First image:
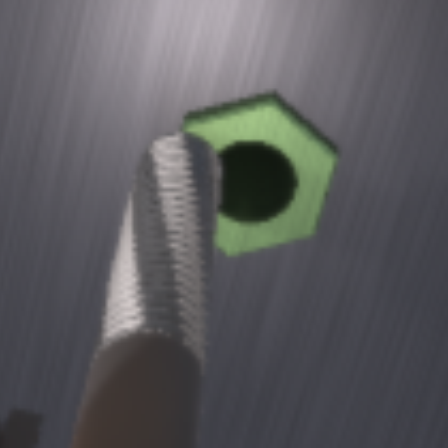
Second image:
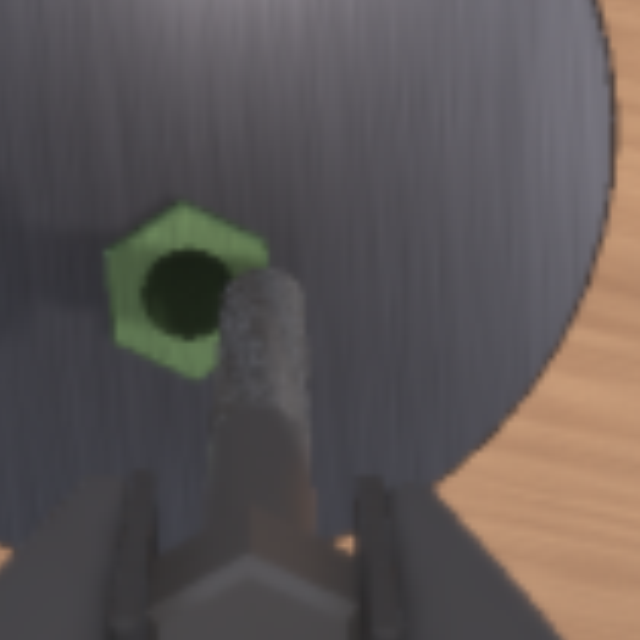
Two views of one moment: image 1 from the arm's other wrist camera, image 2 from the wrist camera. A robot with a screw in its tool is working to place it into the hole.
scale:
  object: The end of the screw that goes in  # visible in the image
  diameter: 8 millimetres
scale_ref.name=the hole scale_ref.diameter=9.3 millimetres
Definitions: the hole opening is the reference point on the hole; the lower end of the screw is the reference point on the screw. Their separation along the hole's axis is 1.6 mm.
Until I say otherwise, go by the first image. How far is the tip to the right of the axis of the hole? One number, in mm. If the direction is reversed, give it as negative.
-6.9
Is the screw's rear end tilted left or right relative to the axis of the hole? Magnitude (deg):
2.0° right
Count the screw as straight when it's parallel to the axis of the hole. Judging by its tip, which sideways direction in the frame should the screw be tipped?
Right
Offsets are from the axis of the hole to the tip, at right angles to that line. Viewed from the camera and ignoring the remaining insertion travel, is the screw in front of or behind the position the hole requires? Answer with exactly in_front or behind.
in_front
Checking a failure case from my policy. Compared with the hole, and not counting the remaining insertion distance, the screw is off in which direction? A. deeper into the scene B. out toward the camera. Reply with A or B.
B
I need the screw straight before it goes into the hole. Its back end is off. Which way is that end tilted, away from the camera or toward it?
Toward the camera.
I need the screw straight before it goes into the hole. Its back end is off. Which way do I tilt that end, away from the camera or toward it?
Away from the camera.
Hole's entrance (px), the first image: [250, 182]
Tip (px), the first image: [179, 167]
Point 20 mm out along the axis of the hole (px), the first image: [236, 322]
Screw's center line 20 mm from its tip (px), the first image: [159, 295]
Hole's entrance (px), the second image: [188, 294]
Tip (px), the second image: [262, 304]
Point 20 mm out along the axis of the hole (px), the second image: [180, 368]
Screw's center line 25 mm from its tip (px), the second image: [260, 424]
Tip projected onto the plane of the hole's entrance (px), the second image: [262, 298]
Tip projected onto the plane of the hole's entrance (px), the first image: [181, 158]
